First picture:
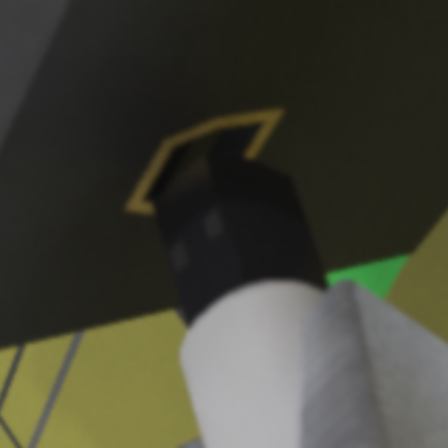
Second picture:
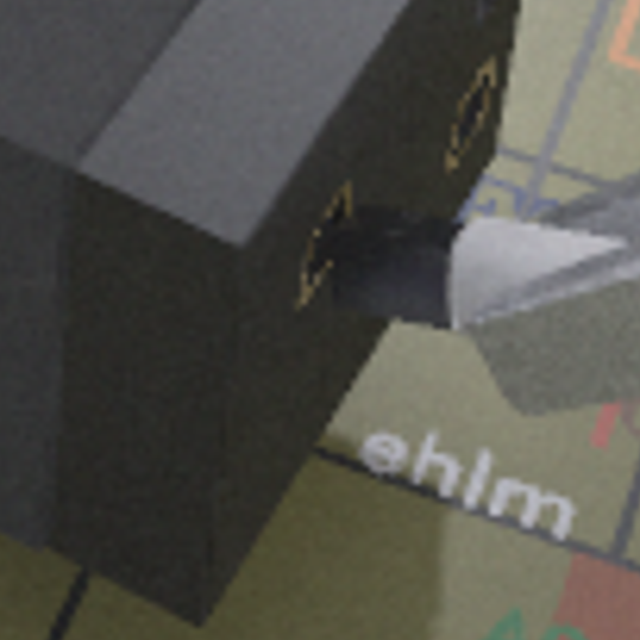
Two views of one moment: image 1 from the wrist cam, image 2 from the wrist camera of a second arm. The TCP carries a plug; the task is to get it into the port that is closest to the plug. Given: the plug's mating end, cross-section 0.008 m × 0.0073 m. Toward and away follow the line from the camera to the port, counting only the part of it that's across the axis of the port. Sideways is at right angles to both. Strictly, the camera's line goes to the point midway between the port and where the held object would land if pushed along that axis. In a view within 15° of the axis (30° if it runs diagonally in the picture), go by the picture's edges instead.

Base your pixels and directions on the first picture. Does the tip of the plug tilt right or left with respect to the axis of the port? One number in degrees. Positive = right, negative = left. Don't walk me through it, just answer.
12
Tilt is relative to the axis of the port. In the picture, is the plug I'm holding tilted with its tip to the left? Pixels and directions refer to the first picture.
No
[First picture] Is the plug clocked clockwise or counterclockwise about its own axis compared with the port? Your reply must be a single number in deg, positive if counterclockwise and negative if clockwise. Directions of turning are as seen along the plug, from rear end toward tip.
-18
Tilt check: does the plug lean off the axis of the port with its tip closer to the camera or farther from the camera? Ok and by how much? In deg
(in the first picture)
14 degrees farther
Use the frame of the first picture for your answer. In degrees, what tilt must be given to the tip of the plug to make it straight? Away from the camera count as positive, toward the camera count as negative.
-14°
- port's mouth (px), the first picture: (200, 166)
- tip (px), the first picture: (215, 192)
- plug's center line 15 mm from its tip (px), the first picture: (271, 366)
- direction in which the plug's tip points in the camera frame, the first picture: [-0.28, -0.82, 0.49]
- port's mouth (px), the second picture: (326, 240)
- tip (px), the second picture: (348, 251)
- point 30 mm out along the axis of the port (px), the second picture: (636, 383)
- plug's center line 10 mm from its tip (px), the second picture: (449, 271)
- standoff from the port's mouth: 2.3 mm
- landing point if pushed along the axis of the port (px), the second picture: (325, 241)
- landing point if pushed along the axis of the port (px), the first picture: (199, 167)
